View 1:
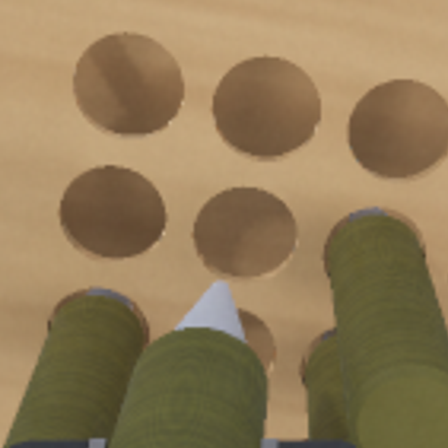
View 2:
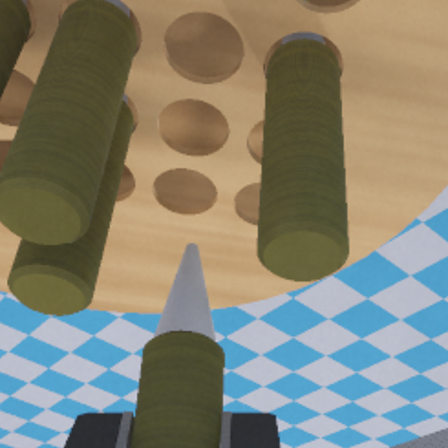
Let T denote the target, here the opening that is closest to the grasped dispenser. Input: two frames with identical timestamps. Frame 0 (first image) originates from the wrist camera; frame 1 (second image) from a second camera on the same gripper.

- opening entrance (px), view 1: (245, 236)
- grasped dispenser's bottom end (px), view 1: (220, 289)
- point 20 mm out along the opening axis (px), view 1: (241, 298)
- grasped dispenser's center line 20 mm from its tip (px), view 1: (202, 375)
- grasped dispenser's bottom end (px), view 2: (192, 247)
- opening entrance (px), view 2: (193, 128)
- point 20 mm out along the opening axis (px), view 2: (182, 201)
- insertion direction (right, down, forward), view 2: [0.04, -0.80, 0.60]
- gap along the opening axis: 27 mm
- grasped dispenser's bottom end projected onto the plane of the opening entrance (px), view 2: (205, 146)
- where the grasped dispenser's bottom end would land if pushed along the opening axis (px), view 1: (228, 206)
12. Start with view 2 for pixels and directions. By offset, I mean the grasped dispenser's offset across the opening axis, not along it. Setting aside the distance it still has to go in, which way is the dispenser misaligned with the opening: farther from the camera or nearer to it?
Farther
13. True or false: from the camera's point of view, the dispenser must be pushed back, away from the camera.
False
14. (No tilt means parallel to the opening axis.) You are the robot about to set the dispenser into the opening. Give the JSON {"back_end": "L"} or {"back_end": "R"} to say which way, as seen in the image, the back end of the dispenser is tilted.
{"back_end": "R"}
